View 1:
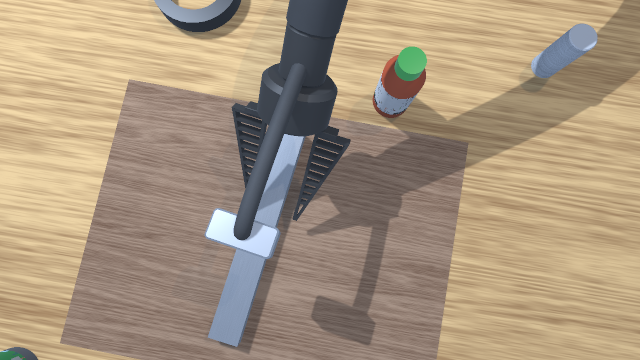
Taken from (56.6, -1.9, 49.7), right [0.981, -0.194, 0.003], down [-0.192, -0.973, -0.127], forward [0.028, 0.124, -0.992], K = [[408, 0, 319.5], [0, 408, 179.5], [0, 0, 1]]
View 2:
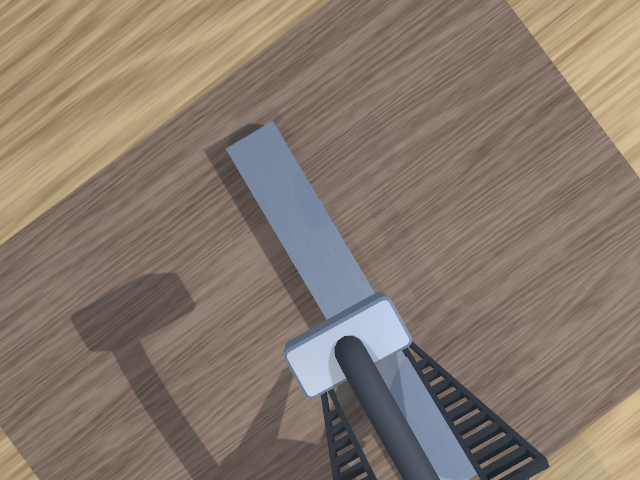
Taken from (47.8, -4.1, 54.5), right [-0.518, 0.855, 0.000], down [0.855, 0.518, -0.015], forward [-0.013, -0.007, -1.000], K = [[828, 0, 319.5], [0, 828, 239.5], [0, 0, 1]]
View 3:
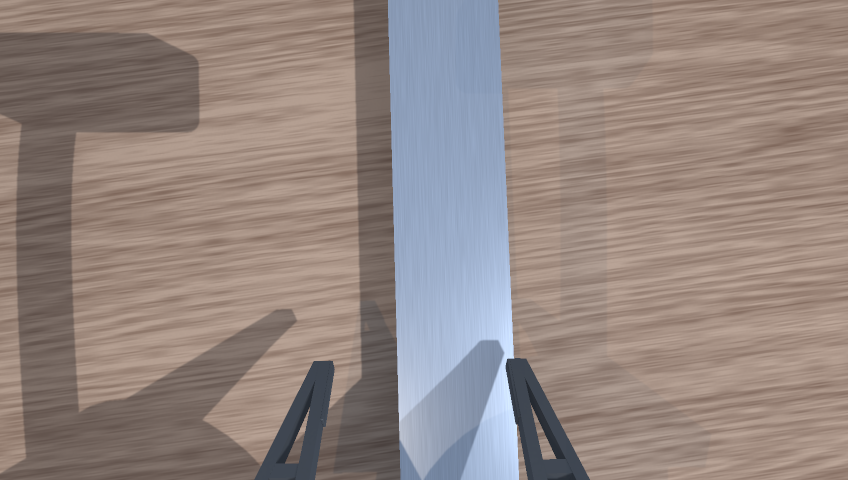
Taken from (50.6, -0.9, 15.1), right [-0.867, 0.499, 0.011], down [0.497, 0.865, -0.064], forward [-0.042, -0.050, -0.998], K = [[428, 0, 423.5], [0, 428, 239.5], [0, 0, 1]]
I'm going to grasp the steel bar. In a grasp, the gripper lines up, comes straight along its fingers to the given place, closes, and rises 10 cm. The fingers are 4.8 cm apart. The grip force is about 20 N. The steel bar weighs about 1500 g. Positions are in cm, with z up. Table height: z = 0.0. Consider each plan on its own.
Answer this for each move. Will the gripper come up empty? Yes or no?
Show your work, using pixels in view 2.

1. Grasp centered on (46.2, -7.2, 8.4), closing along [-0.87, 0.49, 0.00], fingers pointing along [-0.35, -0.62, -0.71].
Open fingertips: (249, 220) and (324, 178)
Their height above the table: 8.4 cm
Way in: clear.
Between the pads: nothing. They close 8.6 cm to the side of it.
Answer: Yes

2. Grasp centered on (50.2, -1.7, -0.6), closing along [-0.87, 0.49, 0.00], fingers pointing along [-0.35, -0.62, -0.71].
Open fingertips: (299, 319) and (362, 283)
Their height above the table: -0.6 cm
Way in: a finger hits the steel bar at (393, 324).
Answer: Yes
